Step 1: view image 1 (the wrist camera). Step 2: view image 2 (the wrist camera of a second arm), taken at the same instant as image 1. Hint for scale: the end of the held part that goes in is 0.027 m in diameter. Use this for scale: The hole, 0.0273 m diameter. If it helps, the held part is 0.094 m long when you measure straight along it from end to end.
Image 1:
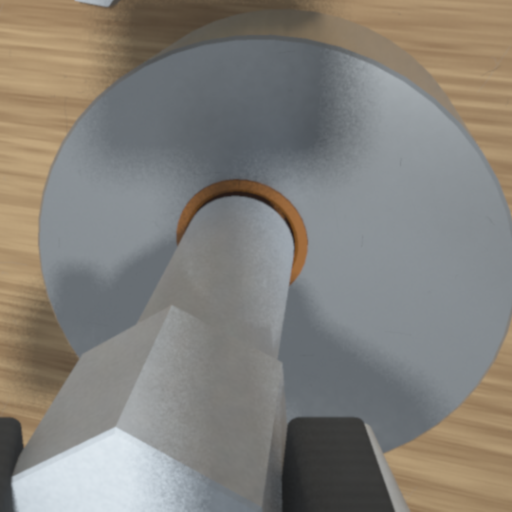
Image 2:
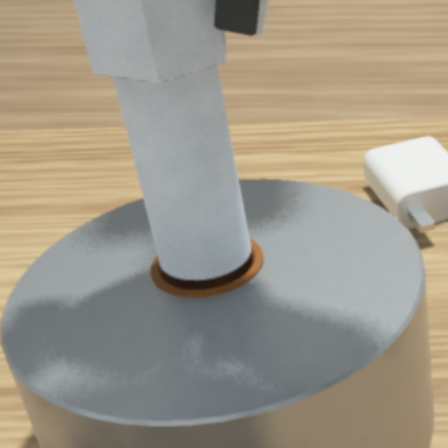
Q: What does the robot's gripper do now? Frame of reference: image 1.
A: It's lined up and straight, so push it straight in.
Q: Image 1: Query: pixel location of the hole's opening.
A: (240, 242)
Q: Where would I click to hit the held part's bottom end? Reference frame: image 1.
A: (238, 246)
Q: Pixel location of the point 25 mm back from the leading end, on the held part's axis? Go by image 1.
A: (222, 294)
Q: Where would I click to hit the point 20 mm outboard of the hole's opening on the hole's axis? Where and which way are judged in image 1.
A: (228, 278)
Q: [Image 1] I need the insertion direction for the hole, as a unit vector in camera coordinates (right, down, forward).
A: [0.25, -0.29, 0.92]
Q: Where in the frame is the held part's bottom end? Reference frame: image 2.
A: (205, 254)
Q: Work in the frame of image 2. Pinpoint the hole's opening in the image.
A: (207, 262)
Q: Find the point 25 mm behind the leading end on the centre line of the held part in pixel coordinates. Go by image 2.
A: (189, 181)
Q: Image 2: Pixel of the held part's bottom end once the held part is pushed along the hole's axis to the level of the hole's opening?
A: (207, 261)
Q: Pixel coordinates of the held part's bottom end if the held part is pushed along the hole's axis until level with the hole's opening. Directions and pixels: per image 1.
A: (240, 242)
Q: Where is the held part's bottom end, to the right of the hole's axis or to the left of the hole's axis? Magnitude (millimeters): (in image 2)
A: 0.0 mm
